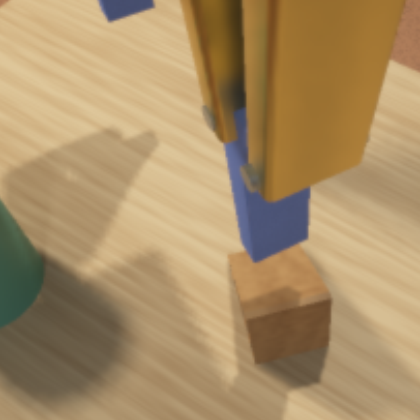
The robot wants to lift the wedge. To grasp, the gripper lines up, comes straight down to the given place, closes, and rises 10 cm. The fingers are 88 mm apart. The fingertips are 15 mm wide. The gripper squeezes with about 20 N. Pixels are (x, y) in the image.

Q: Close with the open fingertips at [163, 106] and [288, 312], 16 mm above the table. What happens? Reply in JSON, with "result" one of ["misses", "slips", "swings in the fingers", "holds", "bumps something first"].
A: {"result": "bumps something first"}
